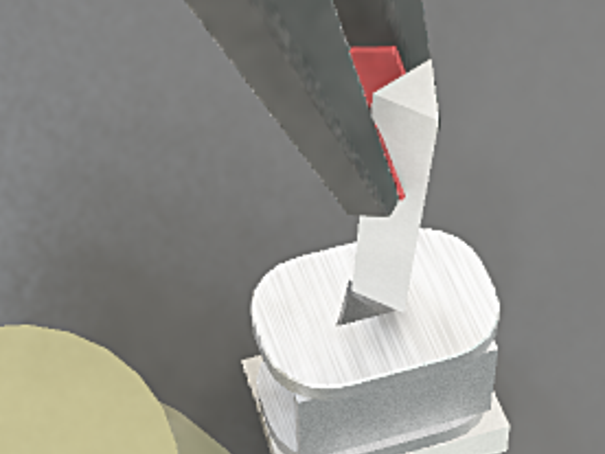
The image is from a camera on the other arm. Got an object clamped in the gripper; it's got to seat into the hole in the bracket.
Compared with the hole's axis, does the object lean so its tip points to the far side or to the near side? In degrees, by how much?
12.5° to the far side
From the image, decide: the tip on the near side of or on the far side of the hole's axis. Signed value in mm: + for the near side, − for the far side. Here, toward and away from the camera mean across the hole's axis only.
-1.9
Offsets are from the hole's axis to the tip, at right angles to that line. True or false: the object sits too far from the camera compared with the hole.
True
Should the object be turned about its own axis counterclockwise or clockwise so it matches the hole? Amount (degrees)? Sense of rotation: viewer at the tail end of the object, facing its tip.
42.3° counterclockwise
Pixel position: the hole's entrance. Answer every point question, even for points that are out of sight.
(360, 305)
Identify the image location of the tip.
(384, 288)
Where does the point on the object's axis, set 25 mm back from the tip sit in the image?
(394, 224)
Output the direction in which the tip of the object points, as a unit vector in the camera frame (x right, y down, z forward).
[0.00, 0.30, 0.95]
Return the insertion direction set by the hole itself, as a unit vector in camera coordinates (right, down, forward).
[0.05, 0.50, 0.87]
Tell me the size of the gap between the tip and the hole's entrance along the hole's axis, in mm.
3.0
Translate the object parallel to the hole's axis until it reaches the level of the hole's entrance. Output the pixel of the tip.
(384, 298)
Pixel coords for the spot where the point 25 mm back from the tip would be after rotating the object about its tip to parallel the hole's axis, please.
(386, 200)
